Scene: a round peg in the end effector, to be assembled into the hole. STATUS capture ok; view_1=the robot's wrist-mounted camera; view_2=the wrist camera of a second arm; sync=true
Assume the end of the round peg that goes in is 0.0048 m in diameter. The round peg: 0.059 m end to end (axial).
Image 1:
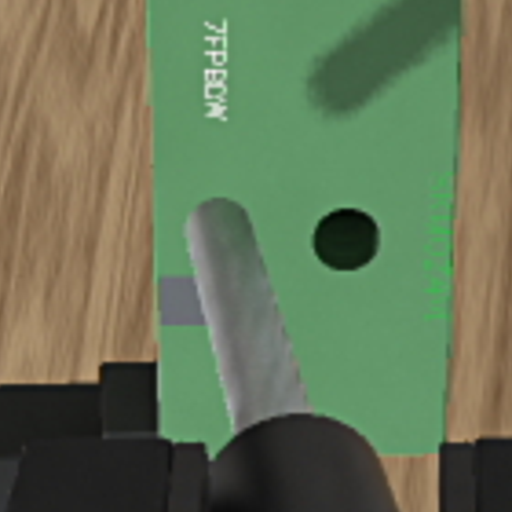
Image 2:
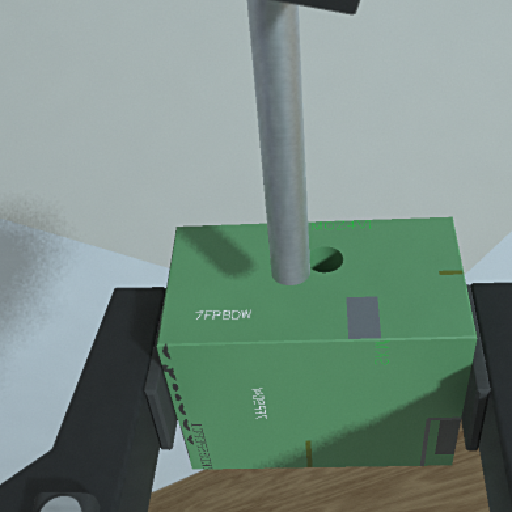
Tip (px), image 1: x=218, y=229
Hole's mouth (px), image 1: x=346, y=240
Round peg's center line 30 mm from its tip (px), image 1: x=272, y=422
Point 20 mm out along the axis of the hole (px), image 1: x=368, y=355
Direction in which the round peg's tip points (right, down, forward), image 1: [-0.11, -0.47, 0.88]
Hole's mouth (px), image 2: x=324, y=259
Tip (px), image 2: x=290, y=272
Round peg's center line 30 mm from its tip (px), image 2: x=275, y=36
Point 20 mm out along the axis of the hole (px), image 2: x=321, y=140
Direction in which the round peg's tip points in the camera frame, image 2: [0.06, 0.74, 0.67]
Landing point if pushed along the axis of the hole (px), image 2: x=294, y=313
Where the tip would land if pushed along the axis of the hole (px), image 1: x=216, y=190

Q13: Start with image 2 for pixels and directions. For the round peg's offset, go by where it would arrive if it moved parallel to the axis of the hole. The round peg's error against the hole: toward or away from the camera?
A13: Toward

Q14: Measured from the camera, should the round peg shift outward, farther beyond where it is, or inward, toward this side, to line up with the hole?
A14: Outward

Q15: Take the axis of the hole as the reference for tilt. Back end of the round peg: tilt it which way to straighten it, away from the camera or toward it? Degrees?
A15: Toward the camera, 5°
